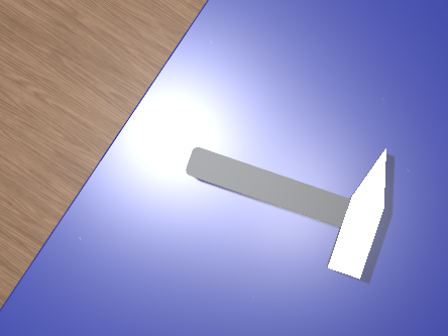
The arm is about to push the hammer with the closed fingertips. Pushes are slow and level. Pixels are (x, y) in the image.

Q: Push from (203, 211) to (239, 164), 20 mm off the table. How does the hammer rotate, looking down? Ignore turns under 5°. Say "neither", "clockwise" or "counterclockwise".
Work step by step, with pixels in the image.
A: In the image, it goes mostly up.
The center of mass is at (352, 220).
The push's line passes left of the center of mass.
Pushing up, left of the center of mass, turns it clockwise.
Answer: clockwise
